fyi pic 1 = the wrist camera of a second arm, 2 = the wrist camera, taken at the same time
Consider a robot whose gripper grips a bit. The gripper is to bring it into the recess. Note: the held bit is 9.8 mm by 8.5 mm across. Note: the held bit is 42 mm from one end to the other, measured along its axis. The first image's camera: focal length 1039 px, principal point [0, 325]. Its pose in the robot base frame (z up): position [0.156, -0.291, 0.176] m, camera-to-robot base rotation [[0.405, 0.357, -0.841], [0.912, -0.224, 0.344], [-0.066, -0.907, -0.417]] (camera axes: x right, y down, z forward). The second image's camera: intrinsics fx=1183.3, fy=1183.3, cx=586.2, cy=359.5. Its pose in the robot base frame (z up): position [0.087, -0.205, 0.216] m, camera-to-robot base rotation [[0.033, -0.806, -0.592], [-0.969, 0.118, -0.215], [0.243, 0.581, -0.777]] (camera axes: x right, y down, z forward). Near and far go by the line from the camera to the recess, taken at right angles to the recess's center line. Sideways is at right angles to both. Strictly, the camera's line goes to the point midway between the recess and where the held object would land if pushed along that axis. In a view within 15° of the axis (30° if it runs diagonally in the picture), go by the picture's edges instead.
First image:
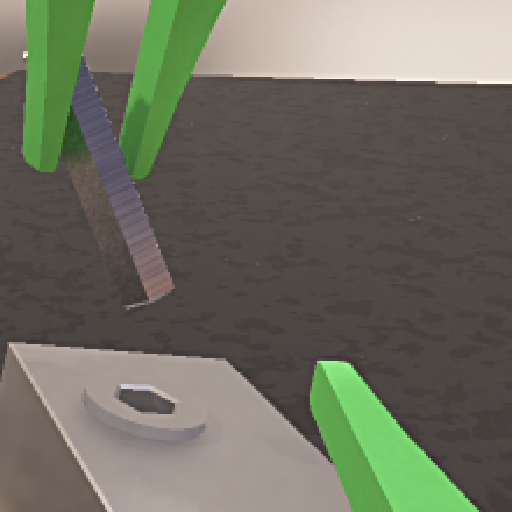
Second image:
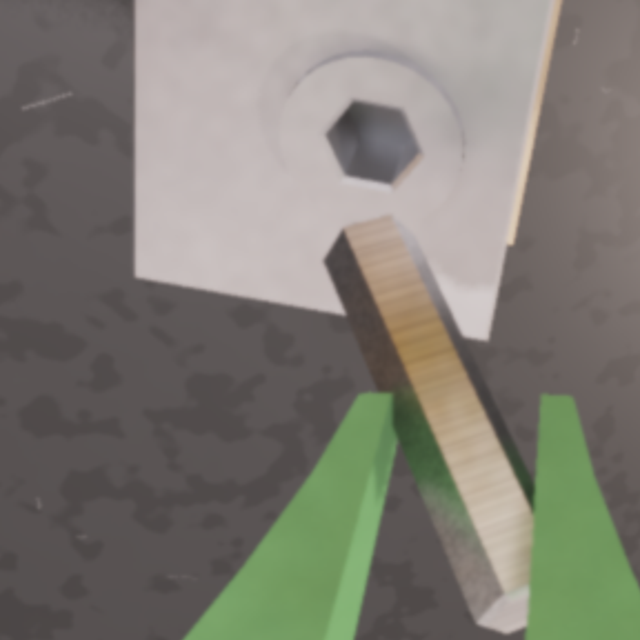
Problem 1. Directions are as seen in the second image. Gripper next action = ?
Tilt the bit's rear end 33 degrees left and 13 degrees towards the camera, pivoting on its leading end. Roll it 11 degrees clockwise, as seen from its rear end. Move the bit 3.1 mm left and 2.5 mm towards the camera. Then push it straight in.

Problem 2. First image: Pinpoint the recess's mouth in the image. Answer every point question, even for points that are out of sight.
[146, 398]

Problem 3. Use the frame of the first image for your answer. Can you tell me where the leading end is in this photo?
[149, 297]

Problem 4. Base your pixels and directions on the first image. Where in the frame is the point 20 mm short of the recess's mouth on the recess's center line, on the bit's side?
[176, 284]

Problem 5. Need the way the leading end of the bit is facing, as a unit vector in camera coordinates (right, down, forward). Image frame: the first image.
[0.39, 0.90, 0.18]

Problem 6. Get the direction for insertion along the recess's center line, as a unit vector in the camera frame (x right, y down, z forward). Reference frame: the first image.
[-0.18, 0.92, 0.35]

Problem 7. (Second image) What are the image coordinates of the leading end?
[367, 243]

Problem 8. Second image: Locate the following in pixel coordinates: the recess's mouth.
[371, 146]

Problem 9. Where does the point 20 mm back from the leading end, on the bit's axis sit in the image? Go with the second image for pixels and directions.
[437, 398]

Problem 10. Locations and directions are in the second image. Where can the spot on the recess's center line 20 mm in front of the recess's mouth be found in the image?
[338, 228]

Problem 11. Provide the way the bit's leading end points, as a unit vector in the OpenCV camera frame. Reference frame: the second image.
[-0.42, -0.78, 0.47]

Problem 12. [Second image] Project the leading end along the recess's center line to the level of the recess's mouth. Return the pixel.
[390, 175]

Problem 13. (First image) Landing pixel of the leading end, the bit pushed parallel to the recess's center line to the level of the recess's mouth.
[126, 389]

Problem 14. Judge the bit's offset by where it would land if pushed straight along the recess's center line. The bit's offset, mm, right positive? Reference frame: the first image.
-3.6 mm

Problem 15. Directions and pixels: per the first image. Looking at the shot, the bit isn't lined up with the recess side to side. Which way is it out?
Left
